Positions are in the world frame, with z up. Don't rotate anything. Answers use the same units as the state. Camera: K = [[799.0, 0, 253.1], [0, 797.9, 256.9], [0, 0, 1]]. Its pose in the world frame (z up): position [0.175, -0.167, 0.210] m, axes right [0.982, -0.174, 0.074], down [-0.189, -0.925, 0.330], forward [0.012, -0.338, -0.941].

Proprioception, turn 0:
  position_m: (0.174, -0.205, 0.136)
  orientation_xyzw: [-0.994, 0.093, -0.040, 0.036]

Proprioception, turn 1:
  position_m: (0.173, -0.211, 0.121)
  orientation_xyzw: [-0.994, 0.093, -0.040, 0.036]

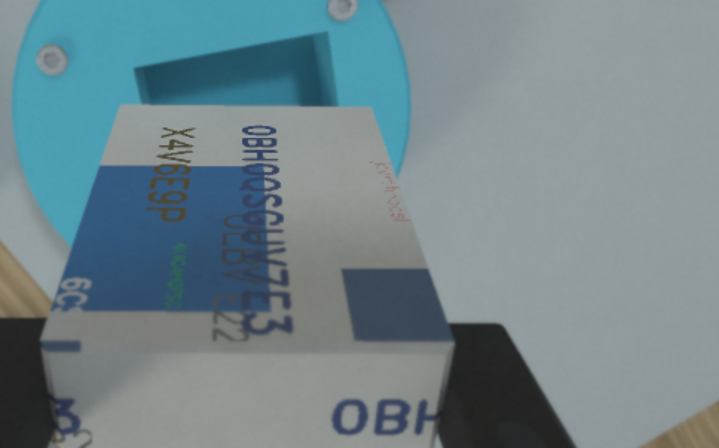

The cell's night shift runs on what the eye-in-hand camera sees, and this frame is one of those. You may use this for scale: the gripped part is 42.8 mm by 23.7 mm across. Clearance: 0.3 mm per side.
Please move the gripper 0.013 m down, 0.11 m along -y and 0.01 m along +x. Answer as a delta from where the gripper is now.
(0.010, -0.110, -0.013)
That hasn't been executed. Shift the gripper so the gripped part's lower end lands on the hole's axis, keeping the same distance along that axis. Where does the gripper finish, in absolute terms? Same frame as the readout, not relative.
(0.175, -0.206, 0.121)
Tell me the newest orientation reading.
[-0.994, 0.093, -0.040, 0.036]
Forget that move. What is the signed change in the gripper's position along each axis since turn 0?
(-0.001, -0.006, -0.015)
